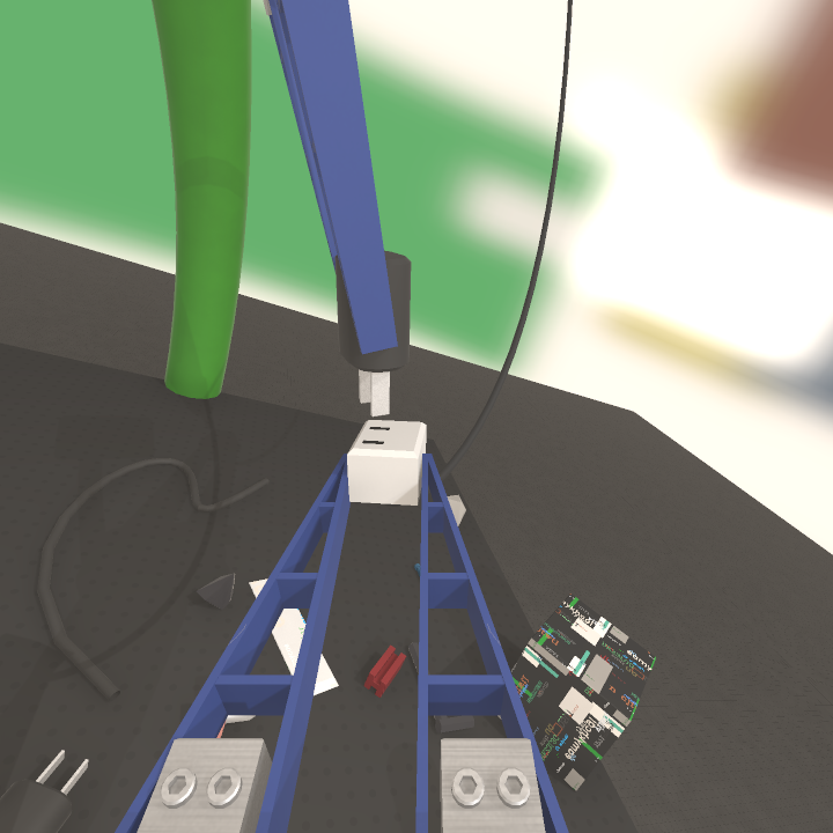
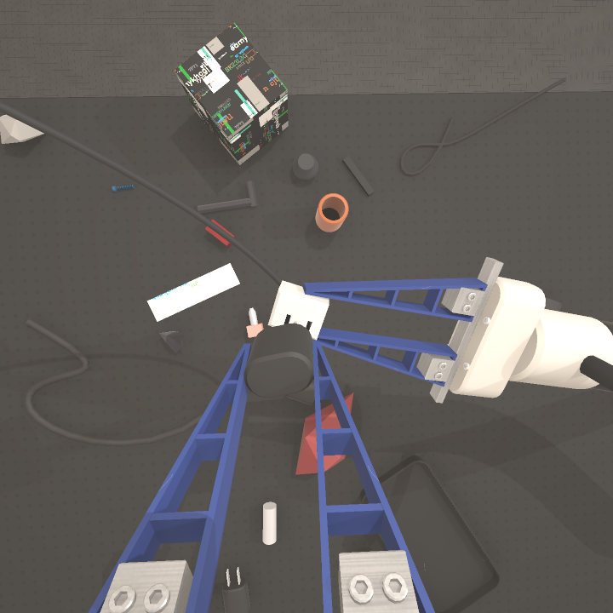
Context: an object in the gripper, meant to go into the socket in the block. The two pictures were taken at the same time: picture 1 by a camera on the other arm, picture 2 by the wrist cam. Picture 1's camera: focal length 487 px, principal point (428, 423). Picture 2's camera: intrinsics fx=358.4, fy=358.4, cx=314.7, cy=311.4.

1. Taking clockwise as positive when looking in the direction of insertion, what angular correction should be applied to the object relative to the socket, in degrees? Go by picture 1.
30°
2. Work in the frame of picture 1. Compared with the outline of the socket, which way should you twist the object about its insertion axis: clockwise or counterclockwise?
Twist it clockwise.
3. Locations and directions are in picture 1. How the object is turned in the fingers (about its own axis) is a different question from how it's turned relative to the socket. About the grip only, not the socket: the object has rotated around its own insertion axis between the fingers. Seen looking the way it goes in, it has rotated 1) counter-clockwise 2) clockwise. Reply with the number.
1
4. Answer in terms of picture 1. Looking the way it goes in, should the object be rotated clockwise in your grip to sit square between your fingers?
Yes
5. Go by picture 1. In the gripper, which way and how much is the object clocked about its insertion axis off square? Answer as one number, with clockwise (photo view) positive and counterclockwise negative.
-10°
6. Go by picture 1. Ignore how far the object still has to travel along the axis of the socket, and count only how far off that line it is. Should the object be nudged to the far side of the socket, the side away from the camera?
No
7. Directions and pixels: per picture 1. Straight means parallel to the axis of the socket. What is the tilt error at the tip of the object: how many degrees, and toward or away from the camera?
4° away from the camera
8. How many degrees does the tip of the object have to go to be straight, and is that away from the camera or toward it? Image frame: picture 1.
4°, toward the camera
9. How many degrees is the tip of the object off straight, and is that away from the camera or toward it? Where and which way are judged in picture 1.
4°, away from the camera
